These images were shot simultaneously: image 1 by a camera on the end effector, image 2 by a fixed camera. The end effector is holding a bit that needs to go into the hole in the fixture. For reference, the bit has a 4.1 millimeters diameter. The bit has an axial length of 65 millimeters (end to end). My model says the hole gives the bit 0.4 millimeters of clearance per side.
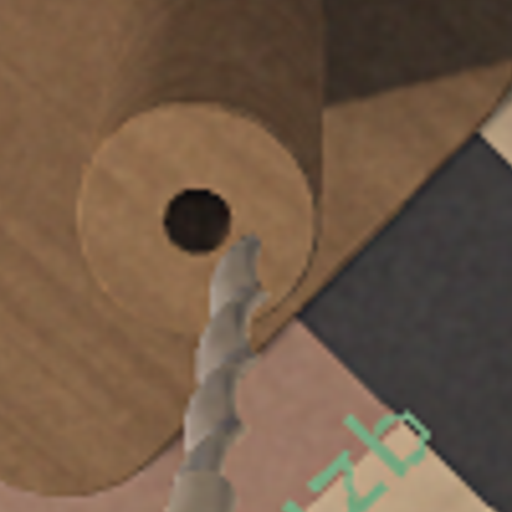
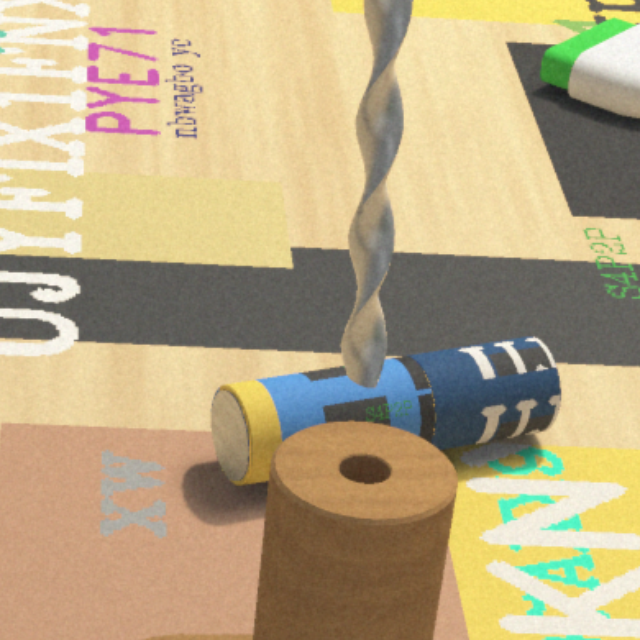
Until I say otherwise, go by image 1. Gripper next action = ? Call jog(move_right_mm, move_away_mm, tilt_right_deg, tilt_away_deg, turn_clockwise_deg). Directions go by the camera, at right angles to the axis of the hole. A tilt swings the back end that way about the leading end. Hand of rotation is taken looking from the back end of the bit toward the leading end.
jog(-3.6, 1.5, 2, -6, 0)

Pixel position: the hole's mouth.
(198, 221)

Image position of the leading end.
(245, 259)

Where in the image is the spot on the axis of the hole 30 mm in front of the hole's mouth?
(180, 362)

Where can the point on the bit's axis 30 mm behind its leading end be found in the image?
(211, 452)

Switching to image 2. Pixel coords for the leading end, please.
(361, 379)

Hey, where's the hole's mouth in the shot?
(364, 468)

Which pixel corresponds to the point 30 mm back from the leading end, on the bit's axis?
(384, 50)

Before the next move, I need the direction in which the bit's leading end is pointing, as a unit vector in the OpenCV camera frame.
[-0.04, 0.87, 0.49]

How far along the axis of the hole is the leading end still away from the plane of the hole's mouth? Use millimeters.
12 mm

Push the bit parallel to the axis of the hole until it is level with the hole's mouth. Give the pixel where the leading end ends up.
(347, 487)

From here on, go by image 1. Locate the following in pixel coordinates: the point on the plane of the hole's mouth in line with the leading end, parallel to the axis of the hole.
(249, 208)

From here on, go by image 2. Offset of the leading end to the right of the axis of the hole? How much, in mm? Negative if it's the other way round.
-1
